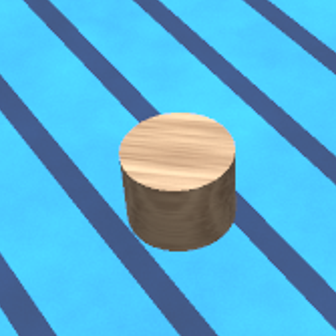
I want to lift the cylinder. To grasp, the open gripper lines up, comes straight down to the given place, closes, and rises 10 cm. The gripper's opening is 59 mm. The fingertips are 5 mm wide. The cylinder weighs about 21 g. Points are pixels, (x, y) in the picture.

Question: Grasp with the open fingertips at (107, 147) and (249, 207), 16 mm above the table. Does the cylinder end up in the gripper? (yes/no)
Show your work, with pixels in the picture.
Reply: Way in: clear.
The fingers overlap it by 13 mm from their tips.
Width at the pads: 38 mm
Once gripped, the pads press on it head-on.
Weight: about 21 g
Center of mass: (179, 181), 0 mm horizontally from the middle of where it's gripped
The pads can hold that.
Answer: yes
